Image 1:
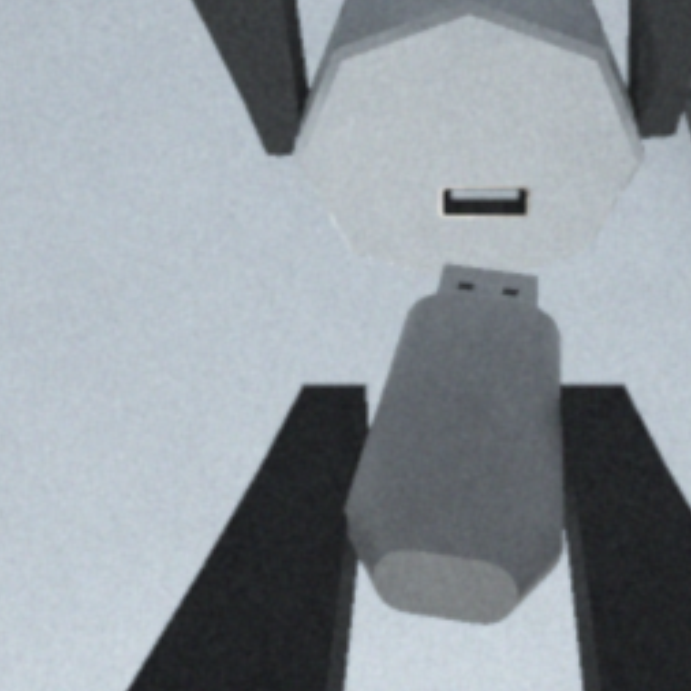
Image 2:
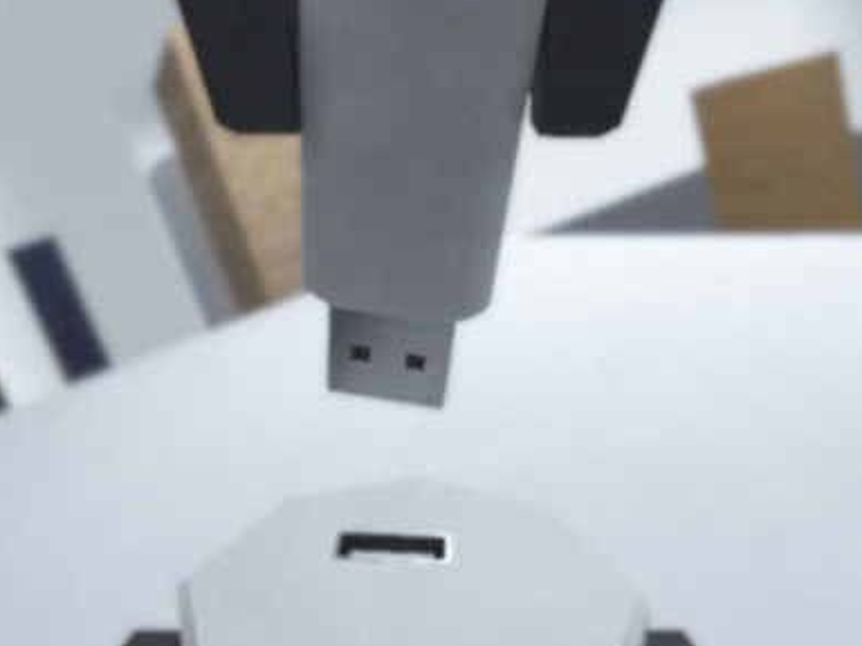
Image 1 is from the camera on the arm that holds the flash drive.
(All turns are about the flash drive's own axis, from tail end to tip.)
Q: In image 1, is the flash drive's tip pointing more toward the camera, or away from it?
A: away
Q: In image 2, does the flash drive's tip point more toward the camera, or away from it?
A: away
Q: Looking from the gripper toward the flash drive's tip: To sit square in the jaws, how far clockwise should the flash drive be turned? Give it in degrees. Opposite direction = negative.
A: -6
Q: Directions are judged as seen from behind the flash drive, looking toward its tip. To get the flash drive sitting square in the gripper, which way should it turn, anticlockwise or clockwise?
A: anticlockwise
